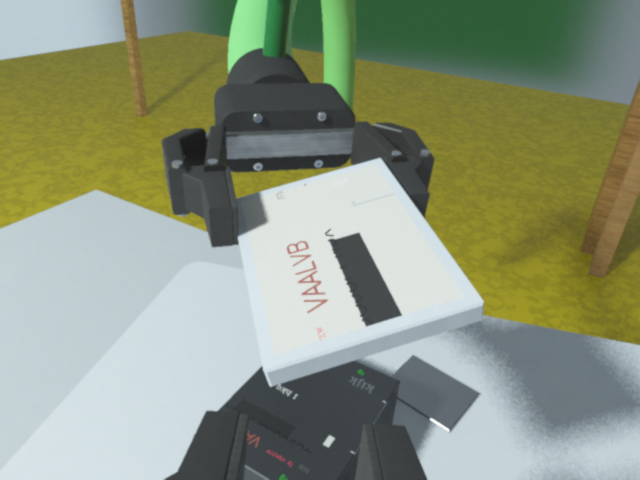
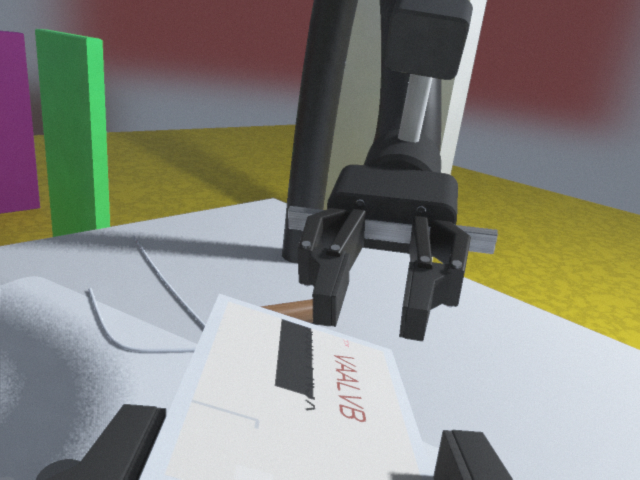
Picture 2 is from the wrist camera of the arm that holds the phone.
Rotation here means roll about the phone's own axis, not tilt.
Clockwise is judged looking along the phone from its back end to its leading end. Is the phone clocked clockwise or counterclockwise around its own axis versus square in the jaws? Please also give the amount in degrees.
clockwise, 14°
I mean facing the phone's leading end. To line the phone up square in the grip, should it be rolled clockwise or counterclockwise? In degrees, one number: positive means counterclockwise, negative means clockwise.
-14
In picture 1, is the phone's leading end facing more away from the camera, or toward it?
toward
